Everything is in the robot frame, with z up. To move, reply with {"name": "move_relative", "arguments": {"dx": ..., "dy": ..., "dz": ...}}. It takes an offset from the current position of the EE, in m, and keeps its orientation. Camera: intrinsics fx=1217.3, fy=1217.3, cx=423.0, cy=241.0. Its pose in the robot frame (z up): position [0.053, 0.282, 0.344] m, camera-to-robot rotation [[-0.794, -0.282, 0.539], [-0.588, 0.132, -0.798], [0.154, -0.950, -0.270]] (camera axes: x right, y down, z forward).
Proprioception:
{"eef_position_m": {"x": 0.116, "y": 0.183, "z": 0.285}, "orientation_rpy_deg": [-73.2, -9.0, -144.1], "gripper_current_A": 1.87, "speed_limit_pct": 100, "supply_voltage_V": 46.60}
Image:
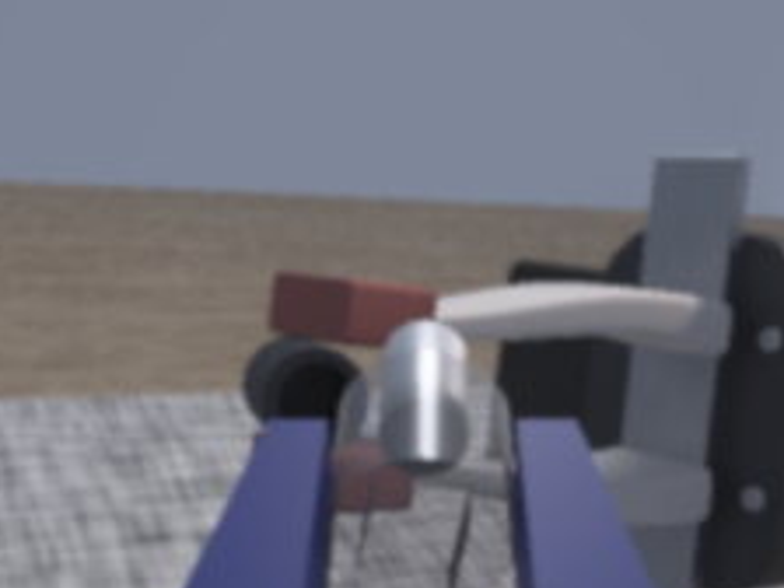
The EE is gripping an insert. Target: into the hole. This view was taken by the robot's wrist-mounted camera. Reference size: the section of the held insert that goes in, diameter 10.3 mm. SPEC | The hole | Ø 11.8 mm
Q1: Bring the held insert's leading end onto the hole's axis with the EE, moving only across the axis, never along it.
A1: {"name": "move_relative", "arguments": {"dx": 0.002, "dy": 0.008, "dz": -0.010}}
